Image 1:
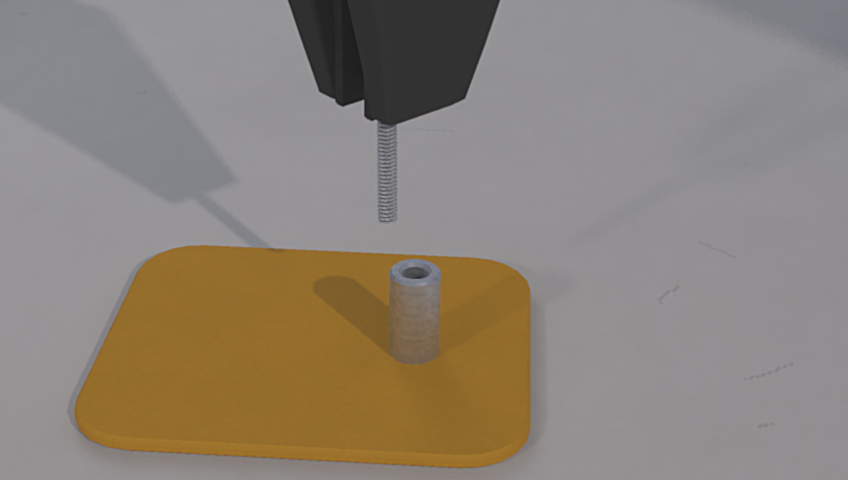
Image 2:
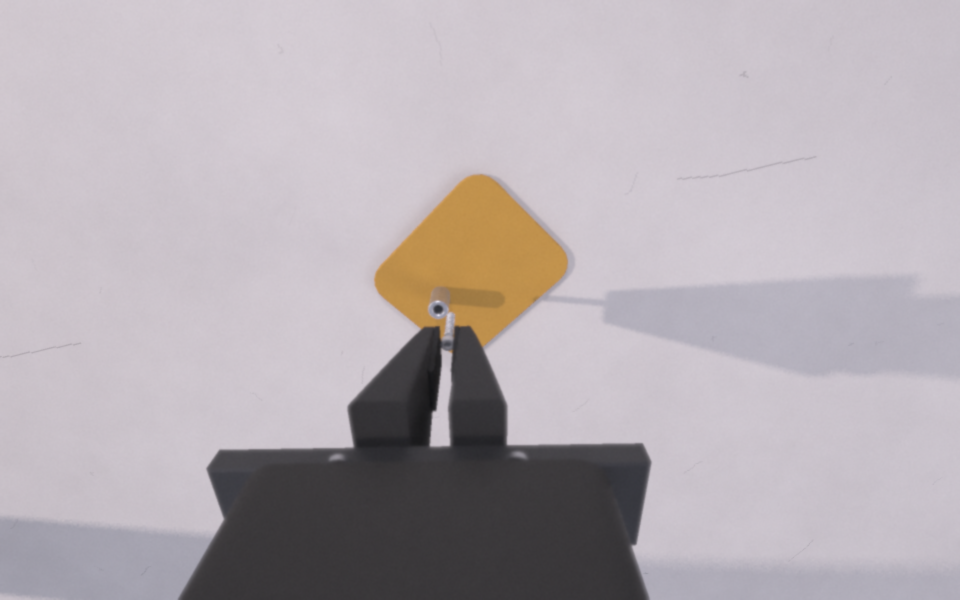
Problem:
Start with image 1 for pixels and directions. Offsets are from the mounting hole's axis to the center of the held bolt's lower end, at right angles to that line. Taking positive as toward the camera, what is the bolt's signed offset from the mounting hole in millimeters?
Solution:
-3 mm
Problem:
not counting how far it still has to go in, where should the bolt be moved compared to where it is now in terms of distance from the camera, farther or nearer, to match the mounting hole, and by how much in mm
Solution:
nearer, 3 mm
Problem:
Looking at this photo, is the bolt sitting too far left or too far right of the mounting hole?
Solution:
It's sitting too far left.
